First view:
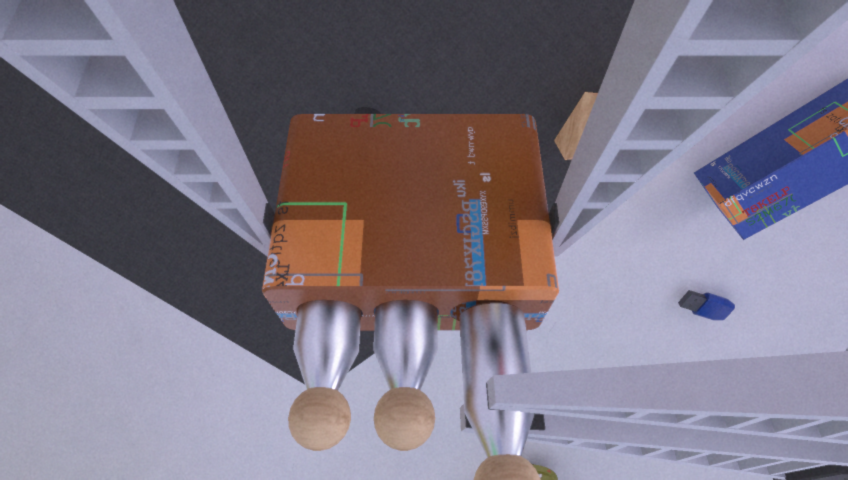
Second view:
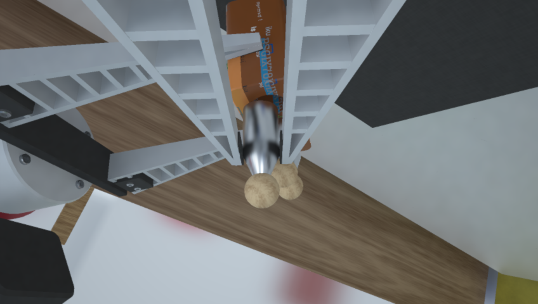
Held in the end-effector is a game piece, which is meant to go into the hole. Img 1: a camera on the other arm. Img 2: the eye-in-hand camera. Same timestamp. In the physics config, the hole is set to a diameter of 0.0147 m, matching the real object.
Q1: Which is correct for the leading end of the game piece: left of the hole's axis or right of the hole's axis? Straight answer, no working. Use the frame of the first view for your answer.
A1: Right

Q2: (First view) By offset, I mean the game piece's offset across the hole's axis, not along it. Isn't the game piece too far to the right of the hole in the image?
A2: Yes

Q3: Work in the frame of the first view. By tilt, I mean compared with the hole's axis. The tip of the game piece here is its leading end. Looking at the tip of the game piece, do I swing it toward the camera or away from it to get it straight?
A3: Toward

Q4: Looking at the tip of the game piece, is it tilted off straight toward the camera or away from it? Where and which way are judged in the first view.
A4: Away

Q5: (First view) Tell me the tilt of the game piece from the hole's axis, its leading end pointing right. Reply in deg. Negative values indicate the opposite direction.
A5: -1

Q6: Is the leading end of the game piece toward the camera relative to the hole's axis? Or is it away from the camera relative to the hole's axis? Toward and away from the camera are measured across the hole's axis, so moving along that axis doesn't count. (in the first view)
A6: Toward

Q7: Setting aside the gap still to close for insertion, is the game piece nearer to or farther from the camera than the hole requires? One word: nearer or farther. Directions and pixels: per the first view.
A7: nearer
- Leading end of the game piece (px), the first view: (491, 315)
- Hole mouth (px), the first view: (482, 312)
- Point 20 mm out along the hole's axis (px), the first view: (488, 404)
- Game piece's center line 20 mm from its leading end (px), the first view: (499, 409)
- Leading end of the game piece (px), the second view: (260, 109)
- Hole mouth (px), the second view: (269, 105)
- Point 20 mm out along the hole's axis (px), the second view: (273, 149)
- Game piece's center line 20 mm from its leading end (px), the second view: (261, 154)
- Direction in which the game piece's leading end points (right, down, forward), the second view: [-0.03, -0.89, 0.45]
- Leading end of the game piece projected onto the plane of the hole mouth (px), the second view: (260, 105)
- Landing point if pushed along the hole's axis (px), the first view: (490, 306)

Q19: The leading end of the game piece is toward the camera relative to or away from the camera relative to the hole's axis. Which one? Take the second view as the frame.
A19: Toward

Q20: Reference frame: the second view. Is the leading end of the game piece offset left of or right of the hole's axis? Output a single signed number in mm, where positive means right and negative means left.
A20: -3.7

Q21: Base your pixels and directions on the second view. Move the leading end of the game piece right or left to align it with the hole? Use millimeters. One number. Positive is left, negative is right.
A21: -3.7
